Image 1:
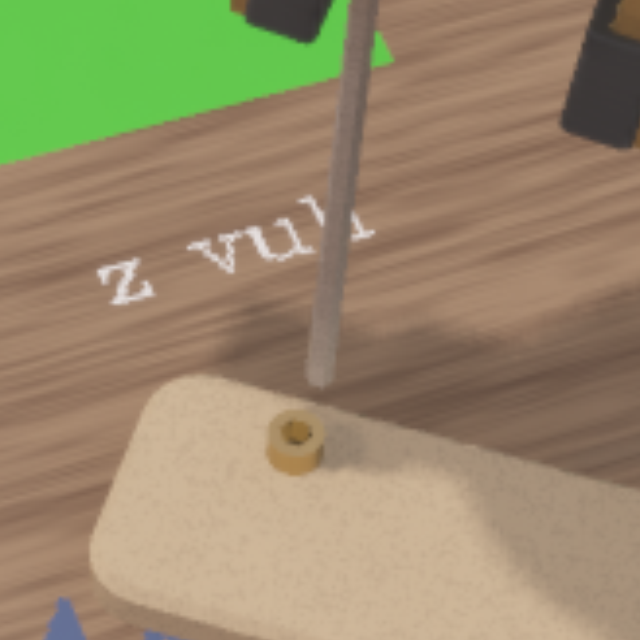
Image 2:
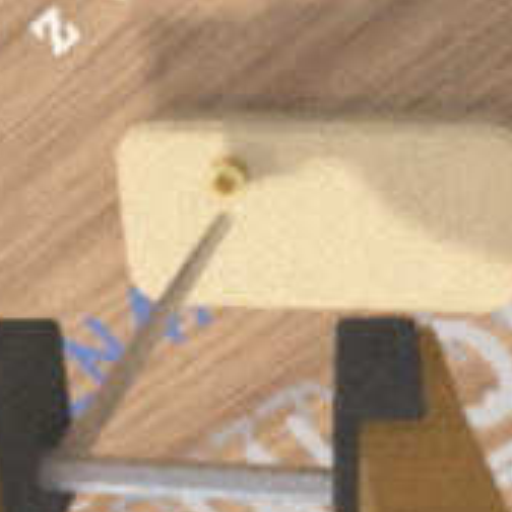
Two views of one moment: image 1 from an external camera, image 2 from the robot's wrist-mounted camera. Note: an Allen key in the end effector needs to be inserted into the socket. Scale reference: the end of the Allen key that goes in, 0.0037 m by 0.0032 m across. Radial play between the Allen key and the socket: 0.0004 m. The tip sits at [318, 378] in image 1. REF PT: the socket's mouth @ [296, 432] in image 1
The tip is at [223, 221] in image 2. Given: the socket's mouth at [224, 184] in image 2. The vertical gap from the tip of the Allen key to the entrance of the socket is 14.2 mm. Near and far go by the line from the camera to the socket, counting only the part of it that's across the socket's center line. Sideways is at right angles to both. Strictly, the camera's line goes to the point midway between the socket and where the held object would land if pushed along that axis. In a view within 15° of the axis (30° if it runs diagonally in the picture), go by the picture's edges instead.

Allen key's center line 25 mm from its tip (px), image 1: [335, 243]
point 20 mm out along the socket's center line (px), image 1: [302, 341]
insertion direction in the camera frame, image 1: [-0.03, 0.63, 0.77]
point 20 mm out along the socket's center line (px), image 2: [200, 231]
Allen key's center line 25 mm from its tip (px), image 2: [188, 274]
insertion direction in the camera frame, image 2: [0.09, -0.37, 0.92]
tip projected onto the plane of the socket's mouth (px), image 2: [239, 188]
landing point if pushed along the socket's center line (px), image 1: [313, 442]

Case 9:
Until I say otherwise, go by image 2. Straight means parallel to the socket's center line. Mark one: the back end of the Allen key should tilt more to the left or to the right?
right

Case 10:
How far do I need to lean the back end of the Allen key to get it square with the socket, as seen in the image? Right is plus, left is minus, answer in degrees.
2.8°

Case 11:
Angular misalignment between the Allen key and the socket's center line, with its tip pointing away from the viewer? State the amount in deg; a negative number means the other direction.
+5.6

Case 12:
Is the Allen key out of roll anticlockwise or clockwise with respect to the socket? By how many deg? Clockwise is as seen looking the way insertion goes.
Hard to tell from this view: somewhere between 19.0° clockwise and 18.0° anticlockwise. A closer look or another angle would help.

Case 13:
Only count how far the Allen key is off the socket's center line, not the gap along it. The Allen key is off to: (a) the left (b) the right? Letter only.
b

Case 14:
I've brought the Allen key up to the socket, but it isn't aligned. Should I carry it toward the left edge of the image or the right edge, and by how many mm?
The left edge, 3 mm
